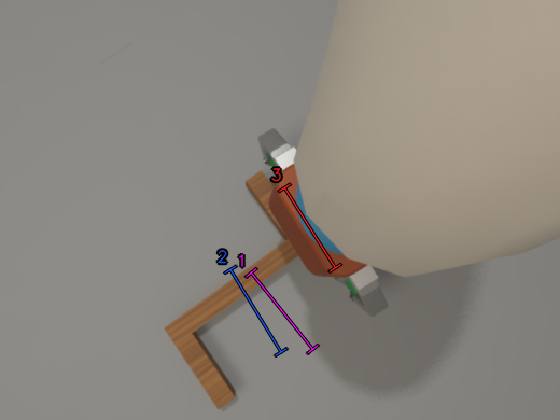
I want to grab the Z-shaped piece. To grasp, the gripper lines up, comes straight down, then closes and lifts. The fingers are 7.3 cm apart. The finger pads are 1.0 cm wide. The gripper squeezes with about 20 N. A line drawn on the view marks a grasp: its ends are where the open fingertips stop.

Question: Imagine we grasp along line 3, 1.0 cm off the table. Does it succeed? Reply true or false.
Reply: false
